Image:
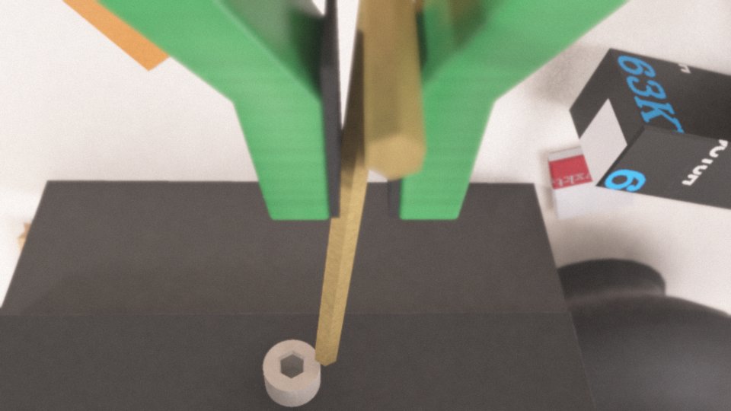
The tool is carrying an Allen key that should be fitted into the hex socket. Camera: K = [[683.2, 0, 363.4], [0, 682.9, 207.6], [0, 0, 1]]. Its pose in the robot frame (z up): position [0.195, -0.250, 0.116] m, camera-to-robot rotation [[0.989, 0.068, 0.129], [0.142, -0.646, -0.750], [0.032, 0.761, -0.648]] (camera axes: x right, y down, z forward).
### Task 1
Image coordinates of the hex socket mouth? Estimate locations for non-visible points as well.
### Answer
(291, 365)
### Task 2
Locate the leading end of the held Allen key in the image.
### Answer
(325, 355)
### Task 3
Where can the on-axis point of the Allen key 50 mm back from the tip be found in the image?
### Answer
(353, 167)
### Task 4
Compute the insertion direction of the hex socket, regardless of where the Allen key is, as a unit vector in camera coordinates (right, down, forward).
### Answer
[-0.04, 0.65, 0.76]
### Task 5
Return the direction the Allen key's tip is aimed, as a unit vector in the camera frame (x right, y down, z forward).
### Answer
[-0.11, 0.65, 0.75]
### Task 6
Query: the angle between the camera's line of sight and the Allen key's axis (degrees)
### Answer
29°
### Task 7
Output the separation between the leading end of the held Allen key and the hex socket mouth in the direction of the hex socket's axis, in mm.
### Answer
1.2 mm
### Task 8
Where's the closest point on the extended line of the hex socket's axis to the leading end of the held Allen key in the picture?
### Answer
(291, 361)
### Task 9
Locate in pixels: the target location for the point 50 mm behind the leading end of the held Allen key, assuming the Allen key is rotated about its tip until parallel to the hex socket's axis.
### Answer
(325, 166)
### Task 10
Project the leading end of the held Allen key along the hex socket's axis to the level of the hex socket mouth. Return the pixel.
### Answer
(325, 358)
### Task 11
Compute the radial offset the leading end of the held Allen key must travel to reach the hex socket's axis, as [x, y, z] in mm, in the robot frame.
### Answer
[-6.2, -0.6, 1.2]
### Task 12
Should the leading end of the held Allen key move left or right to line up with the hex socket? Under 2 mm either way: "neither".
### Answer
Left
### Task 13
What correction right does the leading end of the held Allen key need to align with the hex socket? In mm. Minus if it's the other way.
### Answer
-6.2
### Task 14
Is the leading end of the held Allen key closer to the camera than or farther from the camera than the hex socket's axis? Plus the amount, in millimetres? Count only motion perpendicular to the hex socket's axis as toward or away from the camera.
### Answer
Farther, 0.8 mm
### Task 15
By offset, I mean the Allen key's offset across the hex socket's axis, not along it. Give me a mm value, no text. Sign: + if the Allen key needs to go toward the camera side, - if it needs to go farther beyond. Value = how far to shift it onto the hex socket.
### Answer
0.8
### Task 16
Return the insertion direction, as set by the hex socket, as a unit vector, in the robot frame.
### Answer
[0.10, -1.00, 0.00]
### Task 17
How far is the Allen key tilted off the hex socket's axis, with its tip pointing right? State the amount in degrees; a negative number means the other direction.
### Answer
-4
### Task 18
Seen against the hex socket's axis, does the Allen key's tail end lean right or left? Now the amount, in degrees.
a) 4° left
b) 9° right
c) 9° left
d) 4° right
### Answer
d
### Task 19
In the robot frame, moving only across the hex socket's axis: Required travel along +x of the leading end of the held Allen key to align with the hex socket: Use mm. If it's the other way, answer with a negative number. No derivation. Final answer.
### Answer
-6.2
